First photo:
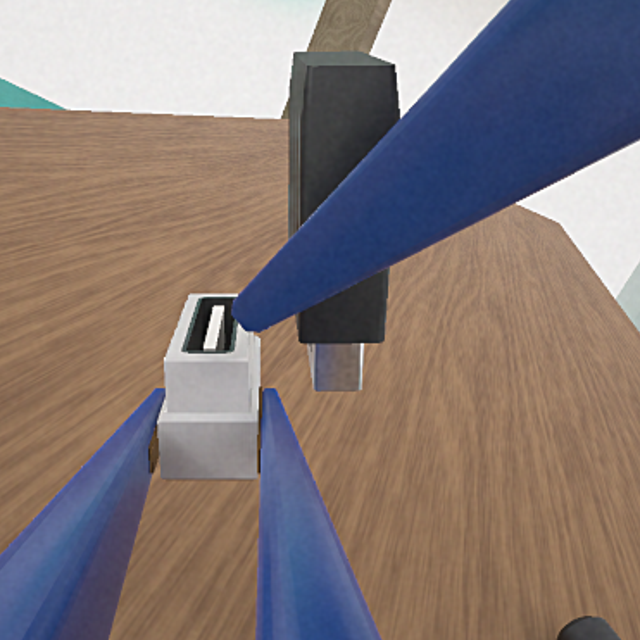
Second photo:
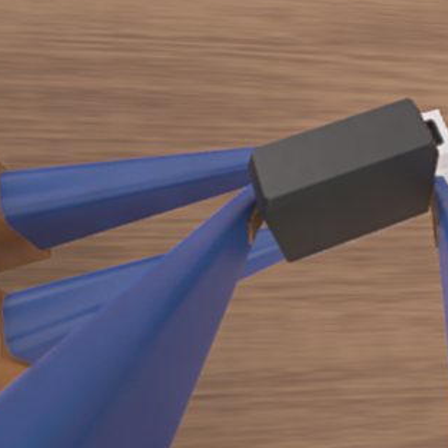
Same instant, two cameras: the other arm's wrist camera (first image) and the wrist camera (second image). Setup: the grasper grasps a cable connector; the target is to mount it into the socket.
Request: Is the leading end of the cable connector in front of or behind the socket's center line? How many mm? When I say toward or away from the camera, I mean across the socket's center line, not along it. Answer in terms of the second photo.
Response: 26.6 mm in front
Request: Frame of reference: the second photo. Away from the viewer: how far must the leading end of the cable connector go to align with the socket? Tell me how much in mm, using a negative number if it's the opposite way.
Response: 26.6
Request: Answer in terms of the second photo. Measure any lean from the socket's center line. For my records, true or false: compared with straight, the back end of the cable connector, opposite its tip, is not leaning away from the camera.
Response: True
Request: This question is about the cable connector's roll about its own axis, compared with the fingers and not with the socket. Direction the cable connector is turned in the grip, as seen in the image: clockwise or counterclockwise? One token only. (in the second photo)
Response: counterclockwise
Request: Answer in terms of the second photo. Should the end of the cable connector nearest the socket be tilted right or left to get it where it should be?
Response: left
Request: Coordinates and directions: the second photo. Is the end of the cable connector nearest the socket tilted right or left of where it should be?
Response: right
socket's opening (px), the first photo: (214, 321)
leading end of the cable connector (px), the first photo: (328, 347)
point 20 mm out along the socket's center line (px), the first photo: (211, 221)
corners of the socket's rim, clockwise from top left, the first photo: (202, 298), (237, 298), (229, 351), (185, 351)
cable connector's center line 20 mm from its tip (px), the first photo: (331, 235)
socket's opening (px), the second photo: (387, 145)
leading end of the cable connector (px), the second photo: (354, 227)
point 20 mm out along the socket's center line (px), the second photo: (394, 108)
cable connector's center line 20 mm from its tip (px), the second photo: (349, 198)
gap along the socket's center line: 1.5 mm
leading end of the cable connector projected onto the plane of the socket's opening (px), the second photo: (353, 229)
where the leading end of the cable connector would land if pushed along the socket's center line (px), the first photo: (327, 355)
